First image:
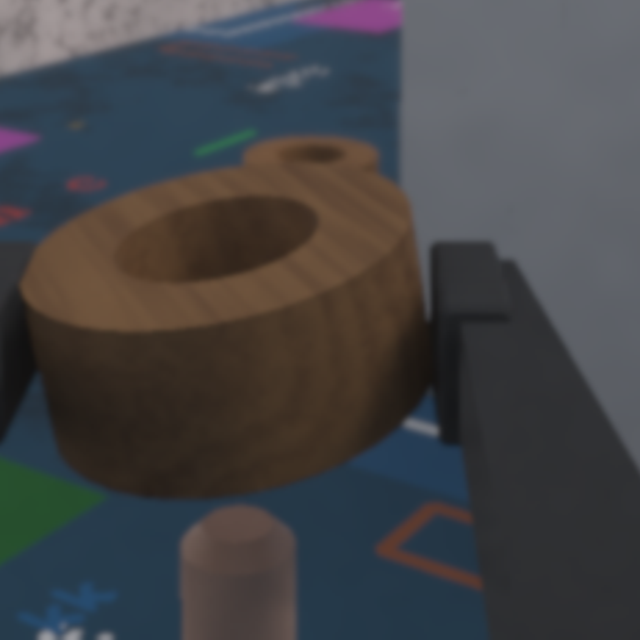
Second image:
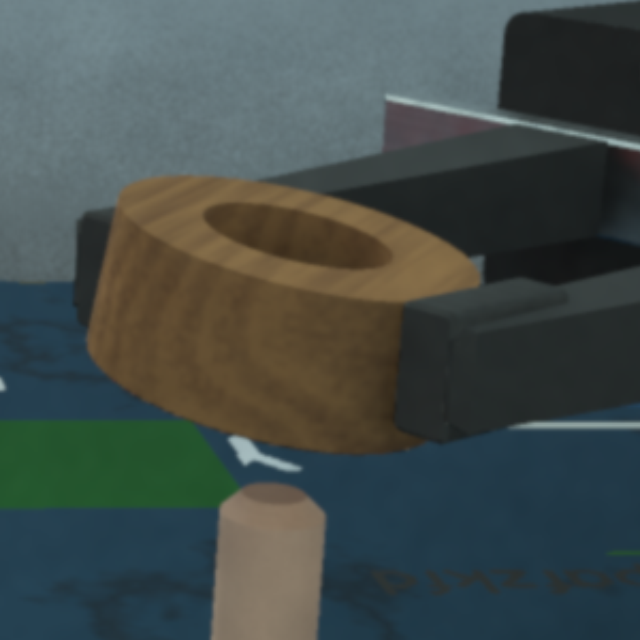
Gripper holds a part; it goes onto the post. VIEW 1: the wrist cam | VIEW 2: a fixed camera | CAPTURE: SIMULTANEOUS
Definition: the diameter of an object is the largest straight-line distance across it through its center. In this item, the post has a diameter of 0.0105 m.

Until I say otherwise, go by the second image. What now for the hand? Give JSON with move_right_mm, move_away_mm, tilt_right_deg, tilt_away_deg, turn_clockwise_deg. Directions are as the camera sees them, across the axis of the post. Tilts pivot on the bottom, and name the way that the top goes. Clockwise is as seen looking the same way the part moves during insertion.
{"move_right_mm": 2.0, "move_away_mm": 1.2, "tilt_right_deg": -9, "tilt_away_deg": 3, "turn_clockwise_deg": 0}

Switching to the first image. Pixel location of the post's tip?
(237, 523)

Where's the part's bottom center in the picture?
(245, 390)

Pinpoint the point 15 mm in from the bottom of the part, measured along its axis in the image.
(217, 241)

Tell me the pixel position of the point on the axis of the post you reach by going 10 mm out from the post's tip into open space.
(236, 422)

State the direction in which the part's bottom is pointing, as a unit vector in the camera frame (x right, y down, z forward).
[0.15, 0.96, 0.23]

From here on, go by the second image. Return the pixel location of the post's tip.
(274, 493)

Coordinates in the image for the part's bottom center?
(261, 380)

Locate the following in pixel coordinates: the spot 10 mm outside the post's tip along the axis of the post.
(280, 398)

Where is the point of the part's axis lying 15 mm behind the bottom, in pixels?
(296, 239)

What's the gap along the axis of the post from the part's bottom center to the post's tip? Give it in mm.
12 mm

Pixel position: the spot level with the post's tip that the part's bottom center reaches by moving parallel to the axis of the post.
(253, 495)

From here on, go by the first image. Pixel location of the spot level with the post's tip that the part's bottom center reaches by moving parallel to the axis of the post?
(247, 511)

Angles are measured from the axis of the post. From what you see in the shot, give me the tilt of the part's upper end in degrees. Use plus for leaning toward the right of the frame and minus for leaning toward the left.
-9.0°

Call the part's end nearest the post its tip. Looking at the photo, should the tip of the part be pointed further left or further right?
It should be pointed further left.
